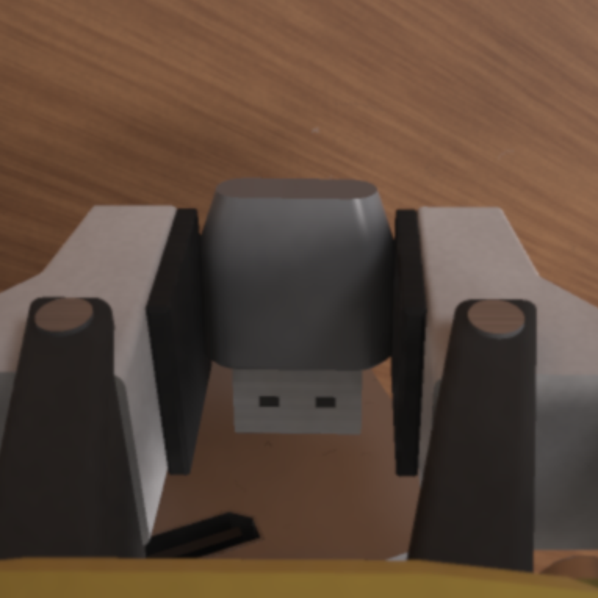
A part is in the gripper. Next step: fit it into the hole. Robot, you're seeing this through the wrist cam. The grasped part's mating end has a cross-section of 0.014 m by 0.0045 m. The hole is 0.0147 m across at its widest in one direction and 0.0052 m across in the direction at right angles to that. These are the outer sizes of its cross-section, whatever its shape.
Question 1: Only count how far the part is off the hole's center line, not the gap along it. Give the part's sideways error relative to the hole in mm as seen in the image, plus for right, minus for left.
+13.0 mm
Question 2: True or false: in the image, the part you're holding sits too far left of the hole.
False
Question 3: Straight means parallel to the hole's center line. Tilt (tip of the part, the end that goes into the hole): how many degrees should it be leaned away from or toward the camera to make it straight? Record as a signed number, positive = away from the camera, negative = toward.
9°
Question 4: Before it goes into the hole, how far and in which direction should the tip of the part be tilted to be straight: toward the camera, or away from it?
9° away from the camera
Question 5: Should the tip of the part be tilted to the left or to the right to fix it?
The tip should be tilted to the right.
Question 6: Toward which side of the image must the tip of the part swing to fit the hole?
Right
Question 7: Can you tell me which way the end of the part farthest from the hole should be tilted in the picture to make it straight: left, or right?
Left
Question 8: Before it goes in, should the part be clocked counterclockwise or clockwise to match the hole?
counterclockwise
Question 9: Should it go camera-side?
Yes.
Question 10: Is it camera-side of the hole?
No.
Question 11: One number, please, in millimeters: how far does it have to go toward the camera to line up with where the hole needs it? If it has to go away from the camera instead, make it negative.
+2.1 mm
